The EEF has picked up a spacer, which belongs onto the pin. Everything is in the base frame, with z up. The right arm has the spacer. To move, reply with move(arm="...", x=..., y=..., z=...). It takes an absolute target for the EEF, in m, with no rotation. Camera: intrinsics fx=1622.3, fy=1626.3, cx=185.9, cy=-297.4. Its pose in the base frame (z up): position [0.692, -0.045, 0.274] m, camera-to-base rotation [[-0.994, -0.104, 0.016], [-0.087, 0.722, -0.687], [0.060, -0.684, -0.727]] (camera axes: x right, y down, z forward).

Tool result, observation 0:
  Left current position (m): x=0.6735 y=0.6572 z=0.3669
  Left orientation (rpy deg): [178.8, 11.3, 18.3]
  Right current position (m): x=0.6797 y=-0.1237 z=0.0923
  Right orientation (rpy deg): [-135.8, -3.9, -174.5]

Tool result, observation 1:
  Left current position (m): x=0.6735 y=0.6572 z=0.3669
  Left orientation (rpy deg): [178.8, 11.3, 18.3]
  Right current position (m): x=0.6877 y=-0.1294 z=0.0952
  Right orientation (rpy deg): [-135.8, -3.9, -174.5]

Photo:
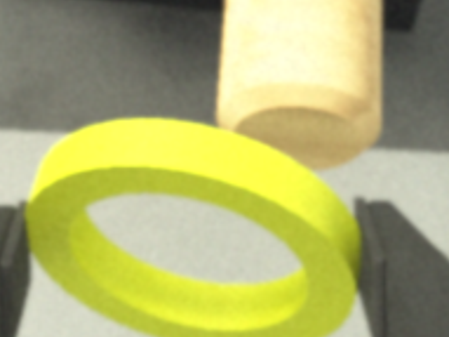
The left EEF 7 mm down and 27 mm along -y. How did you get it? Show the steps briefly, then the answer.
Now at x=0.6735 y=0.6572 z=0.3669
Move by x=0.0000 y=-0.0270 z=-0.0070
x: 0.6735 + 0.0000 = 0.6735
y: 0.6572 - 0.0270 = 0.6302
z: 0.3669 - 0.0070 = 0.3599
=> move(arm="left", x=0.6735, y=0.6302, z=0.3599)
